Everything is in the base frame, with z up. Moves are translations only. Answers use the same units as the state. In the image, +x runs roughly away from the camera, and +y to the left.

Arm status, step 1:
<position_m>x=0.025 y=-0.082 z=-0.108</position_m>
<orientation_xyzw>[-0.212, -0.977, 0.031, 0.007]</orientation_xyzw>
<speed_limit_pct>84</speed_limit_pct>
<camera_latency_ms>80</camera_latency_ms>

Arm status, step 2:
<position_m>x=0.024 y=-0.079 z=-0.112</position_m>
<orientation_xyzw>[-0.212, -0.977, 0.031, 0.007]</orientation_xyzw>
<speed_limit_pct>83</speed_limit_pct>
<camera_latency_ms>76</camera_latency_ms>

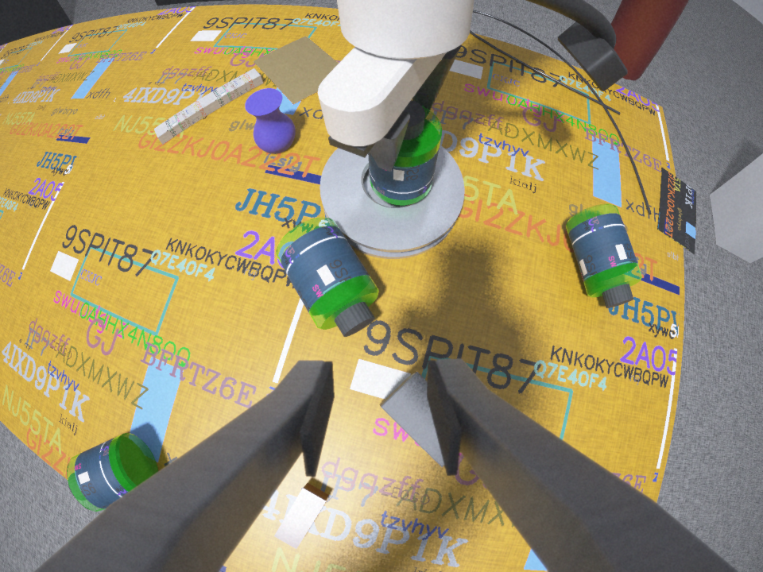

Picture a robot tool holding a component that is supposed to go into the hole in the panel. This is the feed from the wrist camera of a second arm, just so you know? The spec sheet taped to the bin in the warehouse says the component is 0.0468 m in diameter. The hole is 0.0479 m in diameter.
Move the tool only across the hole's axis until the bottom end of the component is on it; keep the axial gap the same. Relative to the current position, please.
x=0.002 y=0.005 z=0.000
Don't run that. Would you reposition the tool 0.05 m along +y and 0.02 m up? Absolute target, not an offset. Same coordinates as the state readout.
x=0.024 y=-0.029 z=-0.092
